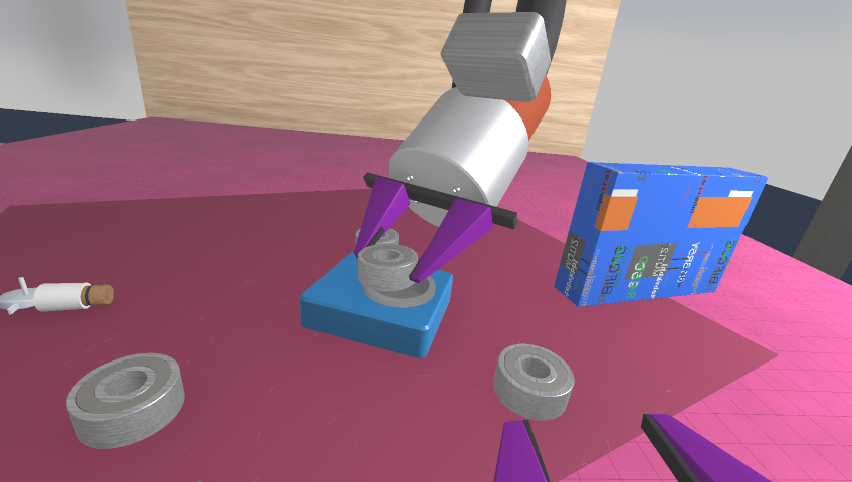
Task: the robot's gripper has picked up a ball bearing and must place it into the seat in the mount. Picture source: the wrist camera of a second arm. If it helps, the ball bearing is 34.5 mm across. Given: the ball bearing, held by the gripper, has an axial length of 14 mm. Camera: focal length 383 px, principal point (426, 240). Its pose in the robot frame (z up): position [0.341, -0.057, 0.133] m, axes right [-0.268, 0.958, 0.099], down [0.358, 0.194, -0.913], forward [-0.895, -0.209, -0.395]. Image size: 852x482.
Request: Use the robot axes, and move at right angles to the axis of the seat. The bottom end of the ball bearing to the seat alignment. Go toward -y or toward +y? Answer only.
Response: +y

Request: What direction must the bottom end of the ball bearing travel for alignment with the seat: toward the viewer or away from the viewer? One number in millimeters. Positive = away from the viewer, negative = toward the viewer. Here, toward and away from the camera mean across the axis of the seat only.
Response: -4

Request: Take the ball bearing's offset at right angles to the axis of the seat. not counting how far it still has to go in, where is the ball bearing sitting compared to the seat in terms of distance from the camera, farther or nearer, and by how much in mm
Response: farther, 4 mm

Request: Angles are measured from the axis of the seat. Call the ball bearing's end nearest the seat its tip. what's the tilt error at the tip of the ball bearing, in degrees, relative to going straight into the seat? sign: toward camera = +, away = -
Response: +2°

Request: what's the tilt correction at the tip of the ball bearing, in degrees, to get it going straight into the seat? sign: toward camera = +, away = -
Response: -2°

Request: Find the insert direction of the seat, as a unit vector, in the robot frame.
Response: [0.00, 0.00, -1.00]

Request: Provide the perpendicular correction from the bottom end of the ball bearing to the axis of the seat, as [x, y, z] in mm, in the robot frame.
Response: [1.1, 8.0, 0.0]
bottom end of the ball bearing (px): (387, 277)
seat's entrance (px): (399, 282)
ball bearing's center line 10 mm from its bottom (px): (387, 261)
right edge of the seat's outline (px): (429, 284)
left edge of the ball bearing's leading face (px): (357, 276)
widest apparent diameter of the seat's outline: 60 px
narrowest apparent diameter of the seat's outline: 30 px
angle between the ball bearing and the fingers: 56°
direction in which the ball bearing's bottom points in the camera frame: [-0.05, 0.93, 0.36]
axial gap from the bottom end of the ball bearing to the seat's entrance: 1 mm
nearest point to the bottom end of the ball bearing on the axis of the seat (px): (399, 280)
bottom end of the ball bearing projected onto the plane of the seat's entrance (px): (387, 278)
